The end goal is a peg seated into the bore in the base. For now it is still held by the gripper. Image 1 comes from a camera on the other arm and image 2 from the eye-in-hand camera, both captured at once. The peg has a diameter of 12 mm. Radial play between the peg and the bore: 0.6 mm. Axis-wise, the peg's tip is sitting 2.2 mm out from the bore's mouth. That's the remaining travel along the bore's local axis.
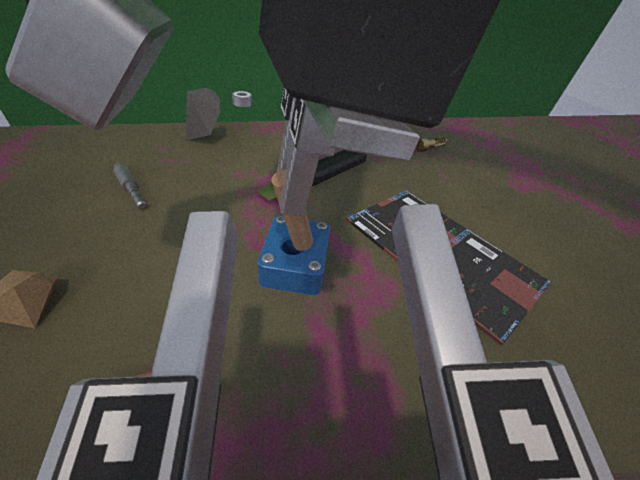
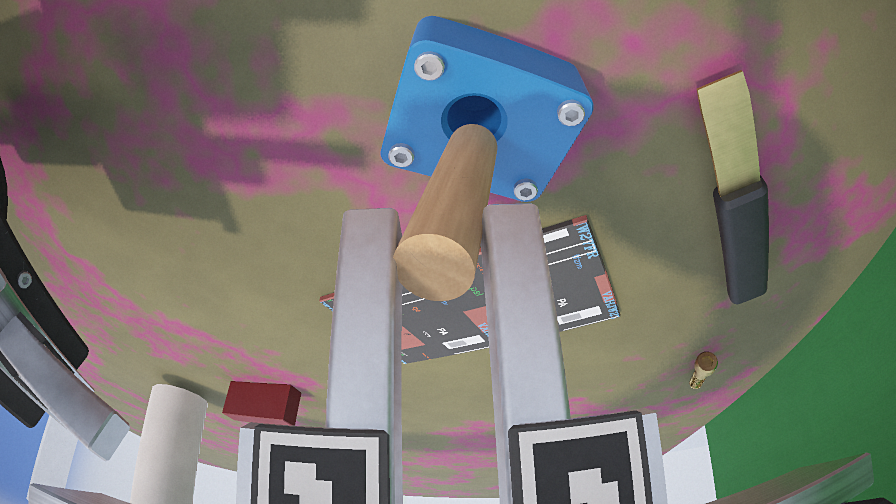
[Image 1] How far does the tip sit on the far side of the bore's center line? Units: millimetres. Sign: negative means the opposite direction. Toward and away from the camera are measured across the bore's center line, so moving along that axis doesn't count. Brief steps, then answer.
Image 1: tip at [303, 242], bore at [292, 245]
Image 2: tip at [473, 147], bore at [474, 122]
Let g be the gap along the axis, d the offset away from image 1's camera, and s the offset to the right in image 1
s ≈ 5.9 mm
In image 1 it looks 2.2 mm out along the axis: 0.71 g + 0.7 d - 0.02 s = 2.2
In image 2 it looks -0.4 mm across the axis (right is positive): 0.97 d - 0.24 s = -0.4
Solving: g = 2.2 mm, d = 1.0 mm
So: 1.0
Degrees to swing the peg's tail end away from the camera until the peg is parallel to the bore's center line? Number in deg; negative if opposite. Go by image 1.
10
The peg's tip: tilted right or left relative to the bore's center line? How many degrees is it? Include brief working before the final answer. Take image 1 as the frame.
Tip at [303, 242]
50 mm back along its center line: [284, 178]
If it were straight, that would be at [310, 167]
The difference has a component of 24.9 px left
At about 2.15 px/mm, that's 24.9 / 2.15 = 11.6 mm
Its tail end leans asin(11.6 / 50) = 13° that way, so its tip points right
So: 13 degrees right
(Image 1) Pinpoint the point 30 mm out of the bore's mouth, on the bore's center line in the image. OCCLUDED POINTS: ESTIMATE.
[295, 204]
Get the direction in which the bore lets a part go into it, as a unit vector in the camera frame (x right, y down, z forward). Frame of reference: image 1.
[-0.11, 0.72, 0.68]
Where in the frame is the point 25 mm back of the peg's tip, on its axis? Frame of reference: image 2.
[458, 191]
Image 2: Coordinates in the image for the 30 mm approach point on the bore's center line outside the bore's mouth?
[474, 208]
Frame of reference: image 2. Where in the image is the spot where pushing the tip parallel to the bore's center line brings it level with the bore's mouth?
[473, 142]
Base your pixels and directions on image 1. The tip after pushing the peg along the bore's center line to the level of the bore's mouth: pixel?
[302, 244]
